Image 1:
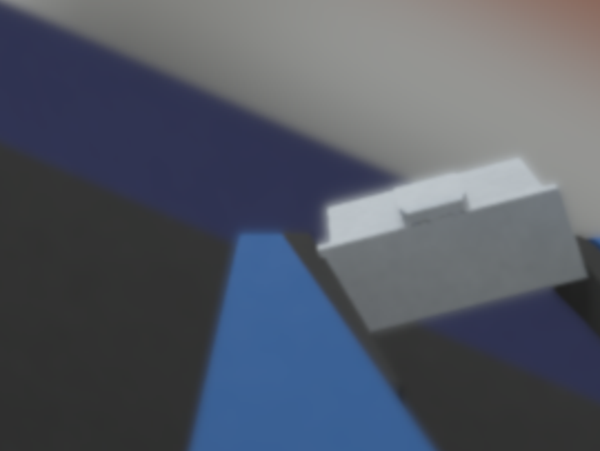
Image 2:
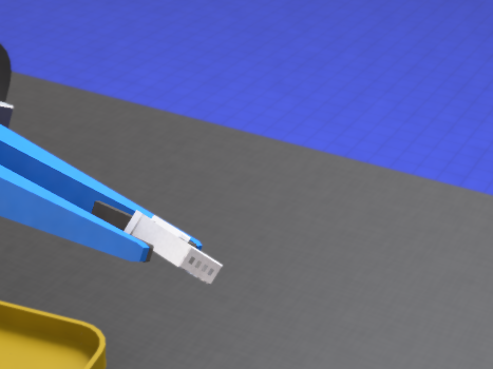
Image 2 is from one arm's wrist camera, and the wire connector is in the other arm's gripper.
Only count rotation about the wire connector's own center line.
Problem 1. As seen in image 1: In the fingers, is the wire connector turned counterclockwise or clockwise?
counterclockwise
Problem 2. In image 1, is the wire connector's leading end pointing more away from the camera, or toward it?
away
